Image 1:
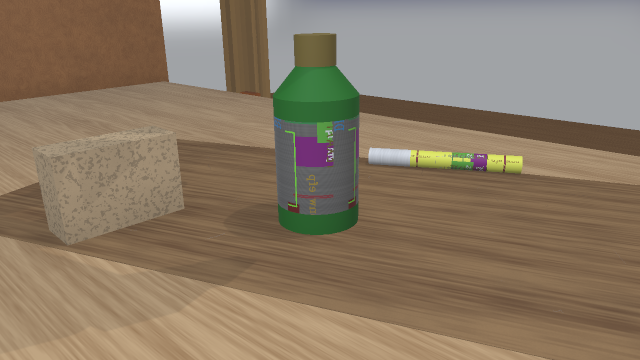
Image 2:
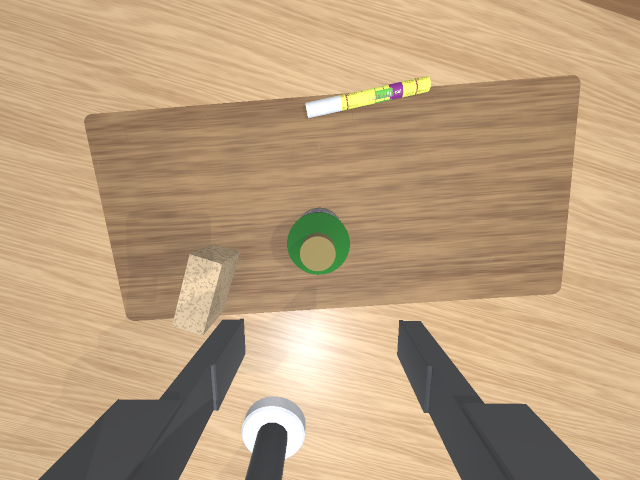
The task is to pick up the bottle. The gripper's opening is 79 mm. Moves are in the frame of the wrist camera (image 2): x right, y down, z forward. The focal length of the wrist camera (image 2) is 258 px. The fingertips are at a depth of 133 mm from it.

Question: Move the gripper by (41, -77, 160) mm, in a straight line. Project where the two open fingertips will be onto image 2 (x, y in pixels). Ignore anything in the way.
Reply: (321, 216) and (391, 216)

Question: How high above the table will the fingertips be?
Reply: 34 mm

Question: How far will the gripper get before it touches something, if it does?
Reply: About 103 mm

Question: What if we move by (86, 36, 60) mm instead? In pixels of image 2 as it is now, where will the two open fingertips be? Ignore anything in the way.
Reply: (383, 354) and (488, 355)

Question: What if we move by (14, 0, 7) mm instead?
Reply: (275, 331) and (420, 332)

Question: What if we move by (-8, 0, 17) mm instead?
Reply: (239, 325) and (375, 326)

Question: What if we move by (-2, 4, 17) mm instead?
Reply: (250, 331) and (385, 332)

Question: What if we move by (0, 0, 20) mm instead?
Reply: (254, 323) and (387, 324)

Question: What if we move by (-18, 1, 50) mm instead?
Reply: (240, 310) and (351, 311)

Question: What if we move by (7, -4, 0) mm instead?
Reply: (258, 329) and (411, 330)
